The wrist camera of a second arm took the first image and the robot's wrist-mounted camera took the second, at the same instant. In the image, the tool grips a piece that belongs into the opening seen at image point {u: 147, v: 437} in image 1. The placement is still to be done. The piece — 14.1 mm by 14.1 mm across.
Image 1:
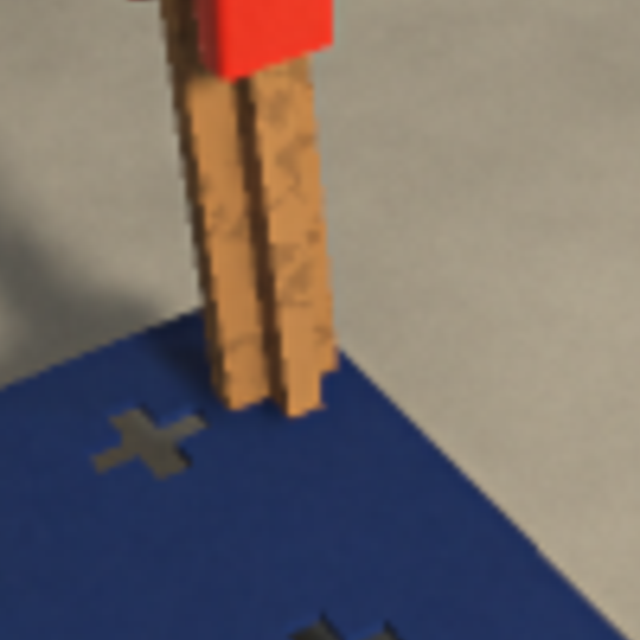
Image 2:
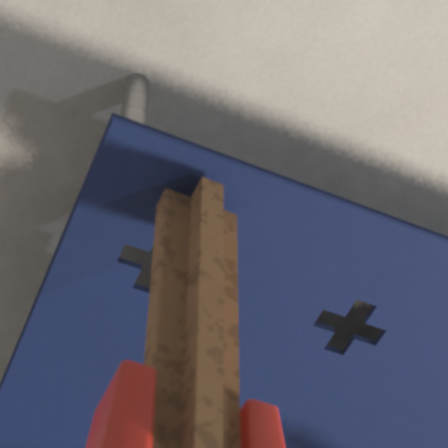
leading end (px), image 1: (276, 384)
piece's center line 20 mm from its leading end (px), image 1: (260, 245)
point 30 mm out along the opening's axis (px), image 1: (117, 224)
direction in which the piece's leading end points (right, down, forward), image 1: [0.11, 0.67, 0.74]
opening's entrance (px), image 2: (156, 264)
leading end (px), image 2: (197, 207)
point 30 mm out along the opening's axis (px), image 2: (151, 372)
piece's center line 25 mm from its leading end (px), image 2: (194, 296)
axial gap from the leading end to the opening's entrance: 1.3 mm
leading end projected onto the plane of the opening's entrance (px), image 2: (197, 203)
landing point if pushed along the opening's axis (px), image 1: (277, 393)
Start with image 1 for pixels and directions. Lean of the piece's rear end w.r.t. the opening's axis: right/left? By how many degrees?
1° left
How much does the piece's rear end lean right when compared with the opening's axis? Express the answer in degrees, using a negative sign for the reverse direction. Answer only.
-1
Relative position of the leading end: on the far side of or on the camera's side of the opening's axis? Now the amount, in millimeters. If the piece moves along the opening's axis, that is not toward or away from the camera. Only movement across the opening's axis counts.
5.2 mm to the far side
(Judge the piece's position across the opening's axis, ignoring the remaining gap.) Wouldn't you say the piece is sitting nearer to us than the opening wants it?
No
